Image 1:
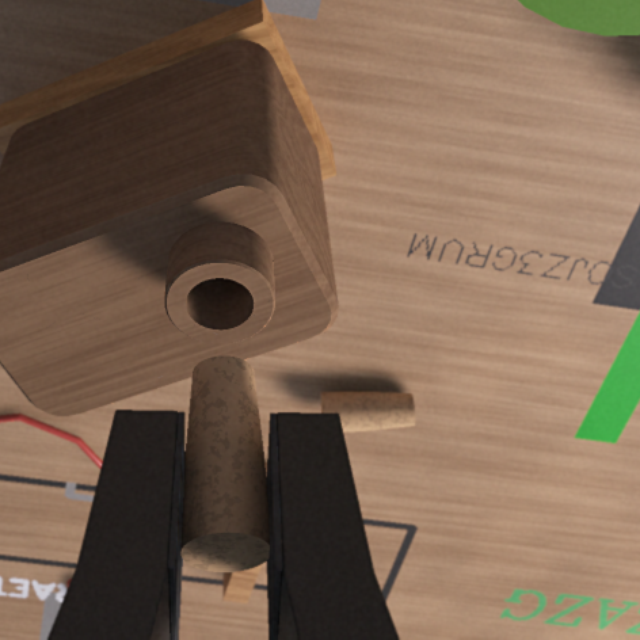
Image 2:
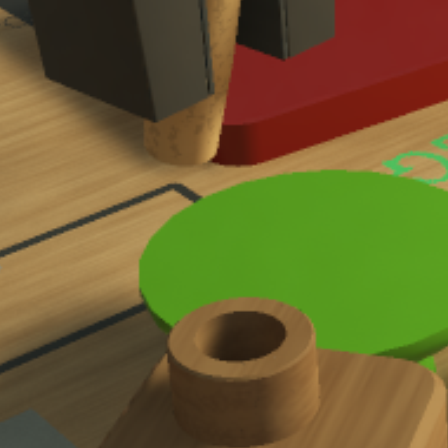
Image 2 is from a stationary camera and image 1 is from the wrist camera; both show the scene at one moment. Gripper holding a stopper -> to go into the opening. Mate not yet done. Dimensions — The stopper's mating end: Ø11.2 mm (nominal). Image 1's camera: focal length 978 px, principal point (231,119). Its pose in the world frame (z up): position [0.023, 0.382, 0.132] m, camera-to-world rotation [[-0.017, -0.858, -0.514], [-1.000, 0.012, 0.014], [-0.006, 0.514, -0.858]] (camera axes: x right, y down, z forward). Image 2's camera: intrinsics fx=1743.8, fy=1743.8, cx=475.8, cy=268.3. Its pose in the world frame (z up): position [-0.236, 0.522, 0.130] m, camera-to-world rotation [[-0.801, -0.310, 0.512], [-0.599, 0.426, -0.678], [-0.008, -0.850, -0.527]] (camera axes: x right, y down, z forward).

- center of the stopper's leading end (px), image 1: (223,373)
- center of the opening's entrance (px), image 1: (219,304)
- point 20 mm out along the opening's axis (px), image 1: (217,388)
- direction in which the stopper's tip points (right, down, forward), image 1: [-0.02, -0.67, 0.74]
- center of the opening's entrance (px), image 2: (240,335)
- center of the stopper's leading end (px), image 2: (180,145)
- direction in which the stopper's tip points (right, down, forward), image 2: [-0.17, 0.78, 0.60]
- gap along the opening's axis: 25.4 mm
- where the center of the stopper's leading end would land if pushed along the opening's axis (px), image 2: (198,310)
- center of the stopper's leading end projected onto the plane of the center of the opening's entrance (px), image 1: (225,265)

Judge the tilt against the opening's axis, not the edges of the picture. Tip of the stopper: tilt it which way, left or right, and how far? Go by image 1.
1.8° to the right

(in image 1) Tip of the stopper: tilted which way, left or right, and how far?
1.8° to the left

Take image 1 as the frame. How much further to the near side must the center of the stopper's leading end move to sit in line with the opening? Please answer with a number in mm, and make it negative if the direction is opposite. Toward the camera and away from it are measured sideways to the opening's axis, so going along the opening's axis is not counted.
-8.9

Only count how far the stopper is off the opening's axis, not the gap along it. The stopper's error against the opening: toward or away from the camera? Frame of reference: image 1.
Toward

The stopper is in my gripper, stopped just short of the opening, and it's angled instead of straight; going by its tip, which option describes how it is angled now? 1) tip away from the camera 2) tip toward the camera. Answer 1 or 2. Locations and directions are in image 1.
2

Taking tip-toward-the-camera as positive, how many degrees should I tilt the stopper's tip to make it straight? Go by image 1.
-11.4 degrees
